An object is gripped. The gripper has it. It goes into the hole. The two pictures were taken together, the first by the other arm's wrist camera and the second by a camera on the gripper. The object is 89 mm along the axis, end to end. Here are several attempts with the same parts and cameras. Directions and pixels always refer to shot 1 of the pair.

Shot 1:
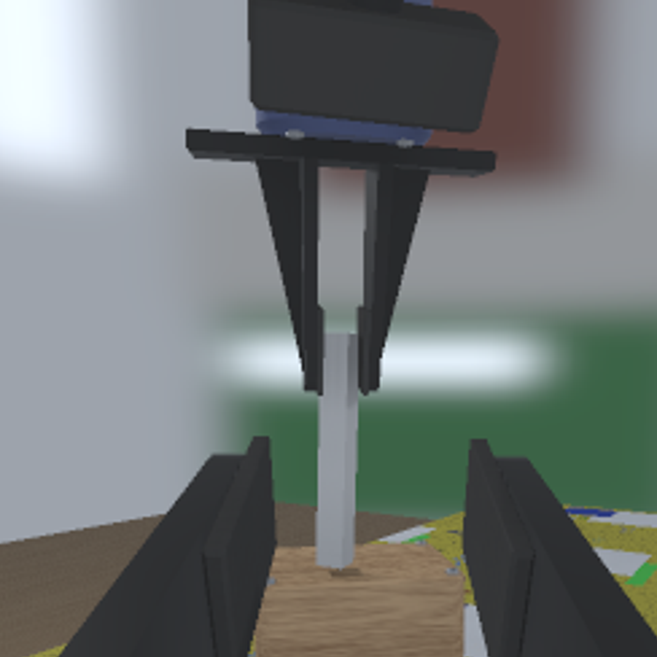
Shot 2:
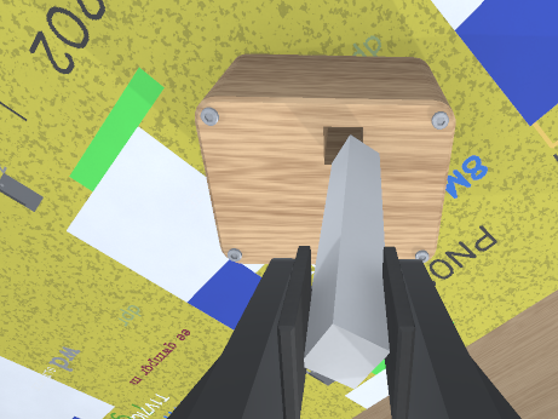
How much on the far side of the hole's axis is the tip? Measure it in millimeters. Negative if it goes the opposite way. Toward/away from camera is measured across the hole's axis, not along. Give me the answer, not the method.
2.1
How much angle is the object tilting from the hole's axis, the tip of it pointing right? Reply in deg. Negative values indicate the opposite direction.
-2
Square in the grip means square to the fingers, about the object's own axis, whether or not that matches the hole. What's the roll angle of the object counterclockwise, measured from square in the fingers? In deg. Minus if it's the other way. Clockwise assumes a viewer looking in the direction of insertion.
-32
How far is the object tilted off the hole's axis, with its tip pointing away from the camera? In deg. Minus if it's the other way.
2
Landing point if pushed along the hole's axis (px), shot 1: (334, 571)
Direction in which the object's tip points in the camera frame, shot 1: [-0.04, 0.98, 0.17]

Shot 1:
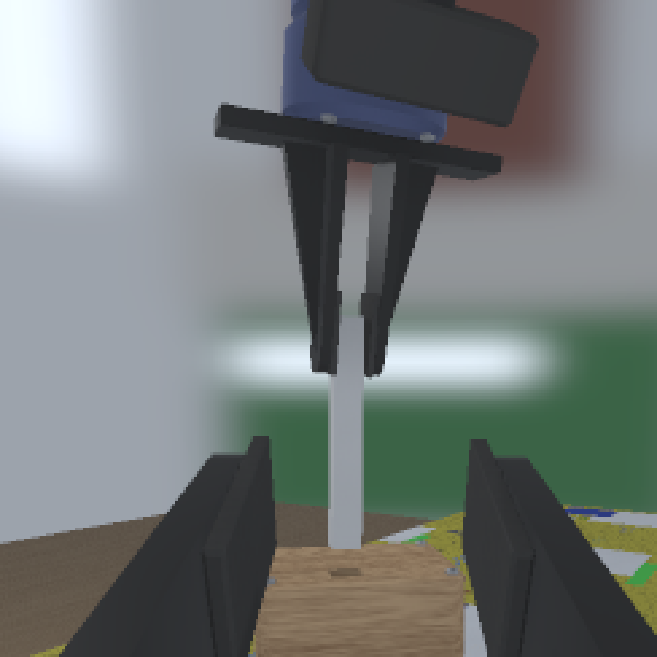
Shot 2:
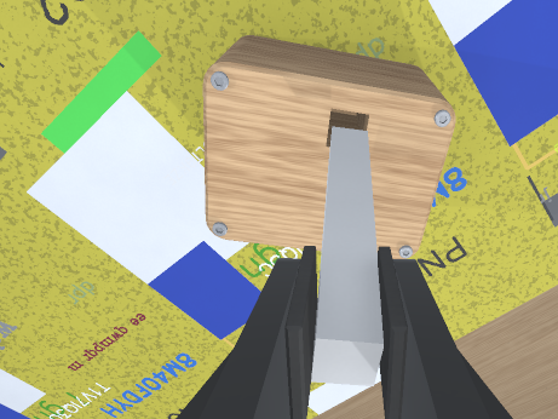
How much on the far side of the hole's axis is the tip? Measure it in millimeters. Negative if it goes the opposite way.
1.6
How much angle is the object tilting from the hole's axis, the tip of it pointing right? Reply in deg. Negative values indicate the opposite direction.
-1
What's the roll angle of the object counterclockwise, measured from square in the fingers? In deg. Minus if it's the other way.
-7
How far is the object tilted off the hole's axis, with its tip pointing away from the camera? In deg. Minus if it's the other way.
-5
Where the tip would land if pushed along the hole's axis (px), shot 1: (345, 571)
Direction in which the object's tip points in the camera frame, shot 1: [-0.01, 1.00, 0.06]

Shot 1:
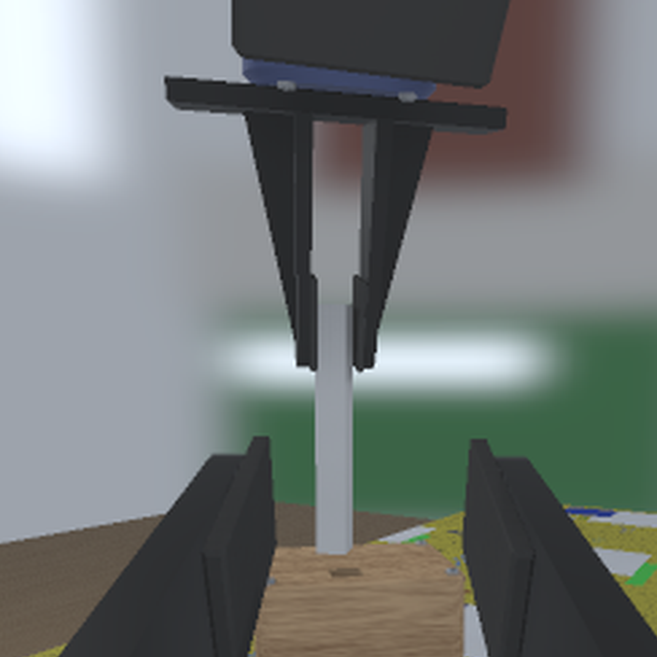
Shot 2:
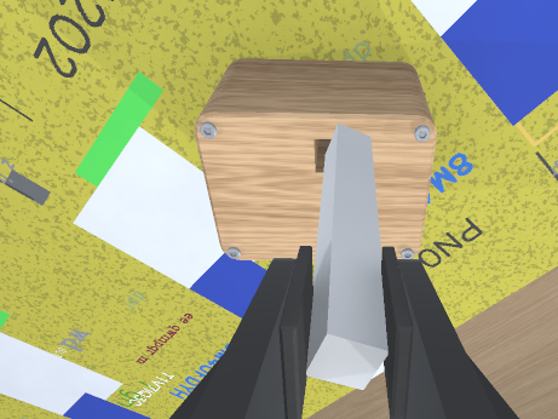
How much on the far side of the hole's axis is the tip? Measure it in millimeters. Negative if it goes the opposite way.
-10.1
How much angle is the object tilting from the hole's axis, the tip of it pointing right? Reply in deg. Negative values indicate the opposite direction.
0
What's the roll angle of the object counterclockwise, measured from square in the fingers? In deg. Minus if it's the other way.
-22
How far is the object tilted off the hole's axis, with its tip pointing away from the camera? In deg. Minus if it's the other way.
3
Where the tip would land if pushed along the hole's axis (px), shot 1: (335, 579)
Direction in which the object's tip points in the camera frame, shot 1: [-0.01, 0.98, 0.18]

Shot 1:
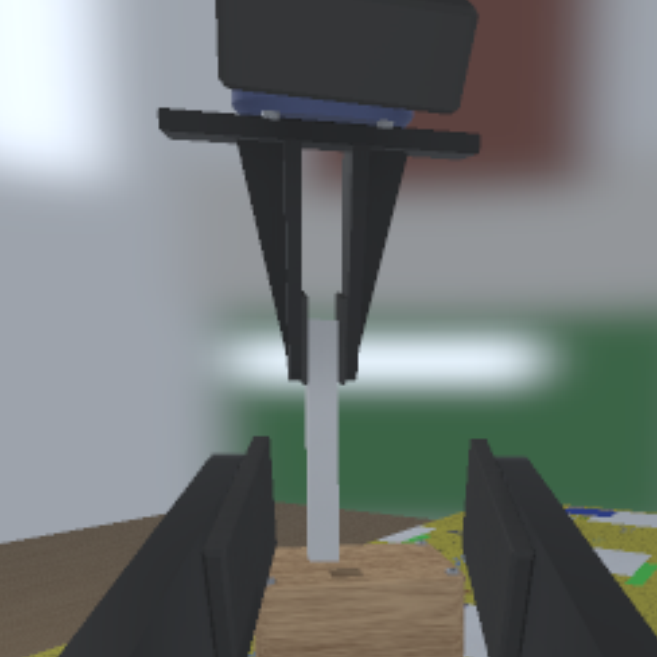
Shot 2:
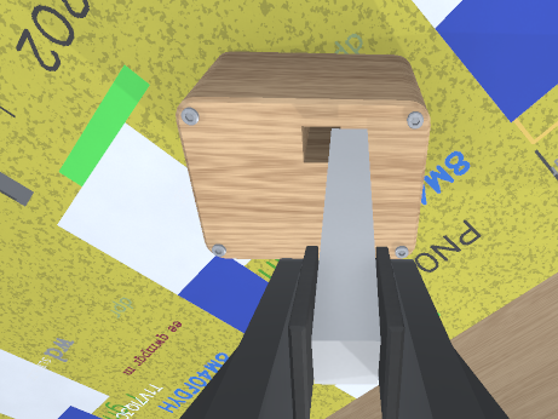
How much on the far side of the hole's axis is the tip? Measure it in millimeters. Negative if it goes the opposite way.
-3.9
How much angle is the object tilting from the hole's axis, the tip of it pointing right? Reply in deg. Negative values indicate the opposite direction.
0
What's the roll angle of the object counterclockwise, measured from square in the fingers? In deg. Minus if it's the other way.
0
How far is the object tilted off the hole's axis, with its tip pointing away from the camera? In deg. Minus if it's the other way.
0
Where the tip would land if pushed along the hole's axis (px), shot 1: (323, 575)
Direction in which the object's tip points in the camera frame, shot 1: [-0.01, 0.99, 0.14]

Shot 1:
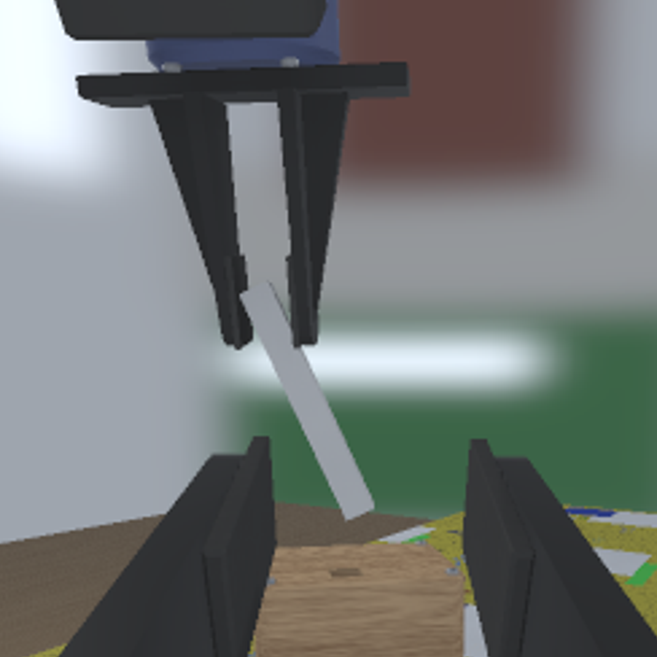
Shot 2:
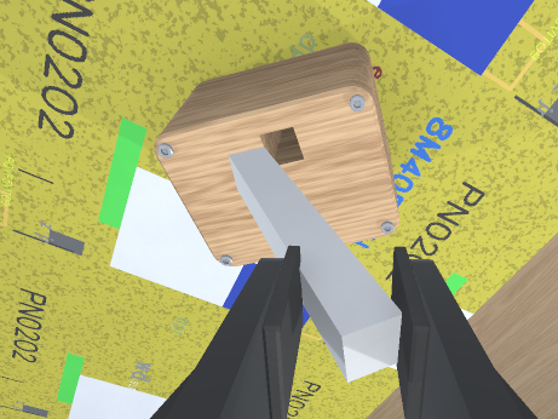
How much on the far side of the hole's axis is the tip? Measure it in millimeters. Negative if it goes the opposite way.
-5.6
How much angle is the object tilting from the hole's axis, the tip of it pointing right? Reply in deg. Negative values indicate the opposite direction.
24
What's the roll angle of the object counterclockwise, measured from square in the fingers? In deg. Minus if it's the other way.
6
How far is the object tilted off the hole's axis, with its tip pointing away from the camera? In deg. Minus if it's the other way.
3
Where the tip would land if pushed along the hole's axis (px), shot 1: (360, 576)
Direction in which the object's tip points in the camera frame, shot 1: [0.41, 0.89, 0.20]
